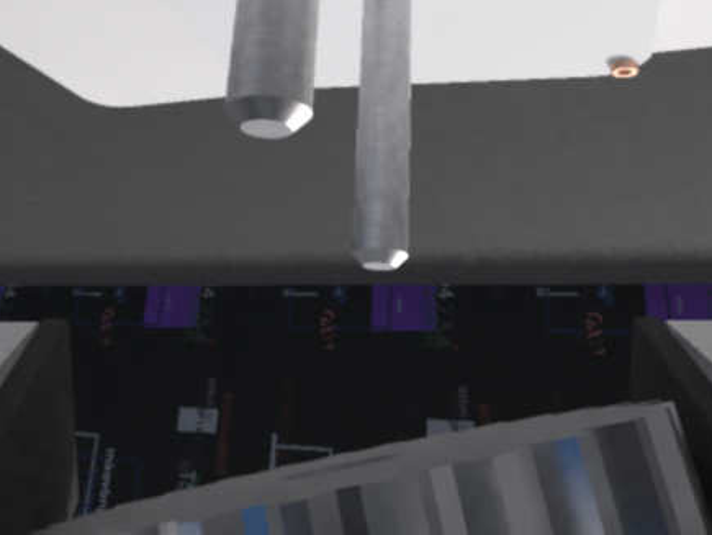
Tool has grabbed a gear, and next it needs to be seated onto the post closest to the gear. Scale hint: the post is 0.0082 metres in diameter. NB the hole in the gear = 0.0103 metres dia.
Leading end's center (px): [340, 466]
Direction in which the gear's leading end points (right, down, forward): [-0.19, -0.90, 0.39]
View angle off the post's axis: 69.8°
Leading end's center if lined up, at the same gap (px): [236, 459]
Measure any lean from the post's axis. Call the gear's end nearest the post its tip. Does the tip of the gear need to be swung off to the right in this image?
Yes.
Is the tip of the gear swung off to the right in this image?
No.
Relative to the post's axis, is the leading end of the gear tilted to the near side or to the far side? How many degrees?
Near side, 2.8°
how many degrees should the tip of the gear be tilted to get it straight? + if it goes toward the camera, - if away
-2.8°
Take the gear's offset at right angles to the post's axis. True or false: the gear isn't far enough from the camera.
True
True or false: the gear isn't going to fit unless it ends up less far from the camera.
False
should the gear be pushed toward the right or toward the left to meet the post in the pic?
toward the left
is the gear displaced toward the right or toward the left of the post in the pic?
toward the right
